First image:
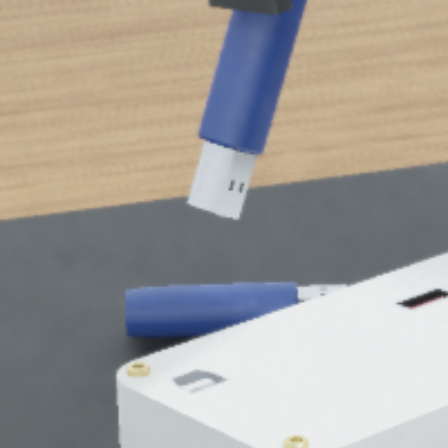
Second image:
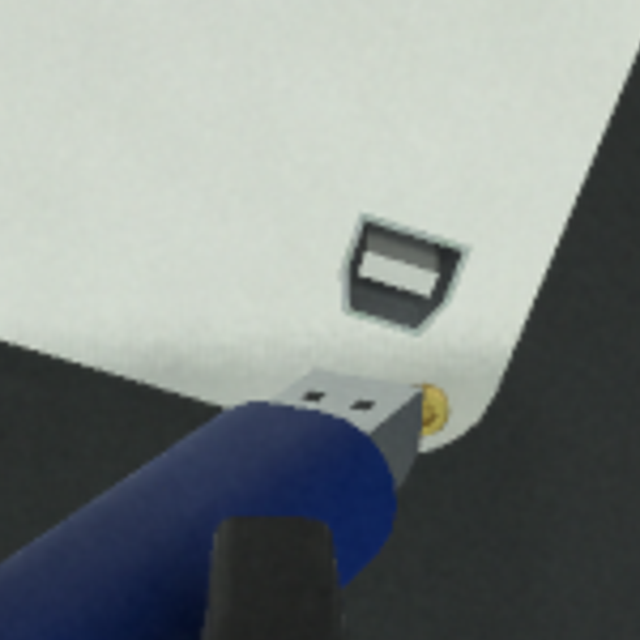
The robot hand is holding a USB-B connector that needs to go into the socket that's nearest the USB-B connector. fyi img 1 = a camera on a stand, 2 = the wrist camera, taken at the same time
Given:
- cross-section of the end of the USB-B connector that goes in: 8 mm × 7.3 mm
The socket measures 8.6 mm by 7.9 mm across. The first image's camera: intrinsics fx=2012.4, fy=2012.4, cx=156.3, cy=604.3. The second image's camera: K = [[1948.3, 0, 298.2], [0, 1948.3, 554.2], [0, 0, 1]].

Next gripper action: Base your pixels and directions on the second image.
Swing the USB-B connector's rear end 22° right and 9° to the far side, pivoting on its leading end. Twist it 17° clockwise, as seen from its rear end. Shift the USB-B connector 2.6 mm right and 2.7 mm to the far side. Then slide it straight in.

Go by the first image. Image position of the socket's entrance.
(197, 380)

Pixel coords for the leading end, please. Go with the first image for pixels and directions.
(211, 211)

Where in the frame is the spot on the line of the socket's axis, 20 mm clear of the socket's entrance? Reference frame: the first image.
(193, 280)

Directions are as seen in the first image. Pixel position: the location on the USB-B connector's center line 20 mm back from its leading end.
(242, 102)

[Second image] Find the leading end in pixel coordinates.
(367, 427)

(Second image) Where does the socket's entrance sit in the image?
(398, 277)

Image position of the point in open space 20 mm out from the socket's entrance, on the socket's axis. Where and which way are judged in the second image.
(403, 381)

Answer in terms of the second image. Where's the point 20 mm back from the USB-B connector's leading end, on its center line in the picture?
(244, 527)

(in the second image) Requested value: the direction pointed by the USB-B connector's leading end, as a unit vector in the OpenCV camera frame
[0.40, -0.36, 0.85]

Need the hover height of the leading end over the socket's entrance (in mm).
32.7

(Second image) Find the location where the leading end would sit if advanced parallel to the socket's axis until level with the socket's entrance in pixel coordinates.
(365, 249)

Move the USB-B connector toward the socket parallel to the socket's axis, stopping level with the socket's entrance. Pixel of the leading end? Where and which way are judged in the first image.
(216, 377)

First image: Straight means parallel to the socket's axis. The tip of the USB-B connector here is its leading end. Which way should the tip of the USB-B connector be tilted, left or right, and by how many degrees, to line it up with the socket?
Right, 18 degrees

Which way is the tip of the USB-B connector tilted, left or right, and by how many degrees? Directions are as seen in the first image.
Left, 18 degrees

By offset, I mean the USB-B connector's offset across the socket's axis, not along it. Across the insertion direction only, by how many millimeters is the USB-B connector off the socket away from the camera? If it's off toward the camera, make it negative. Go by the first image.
+0.9 mm

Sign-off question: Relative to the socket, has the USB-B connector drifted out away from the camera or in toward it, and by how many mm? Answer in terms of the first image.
Out away from the camera, 0.9 mm
